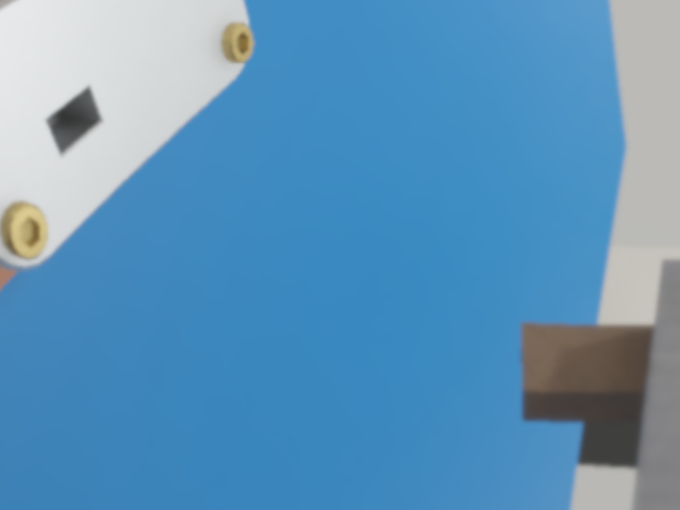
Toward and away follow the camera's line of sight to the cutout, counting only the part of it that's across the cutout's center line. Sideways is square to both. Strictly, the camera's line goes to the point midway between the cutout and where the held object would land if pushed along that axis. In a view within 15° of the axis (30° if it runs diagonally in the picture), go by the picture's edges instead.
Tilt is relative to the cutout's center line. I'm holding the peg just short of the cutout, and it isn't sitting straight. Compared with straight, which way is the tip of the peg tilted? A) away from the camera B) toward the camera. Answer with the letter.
B
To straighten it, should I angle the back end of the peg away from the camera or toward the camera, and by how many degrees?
Toward the camera, 17 degrees
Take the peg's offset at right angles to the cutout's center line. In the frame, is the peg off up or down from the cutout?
down
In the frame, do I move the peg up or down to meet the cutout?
up
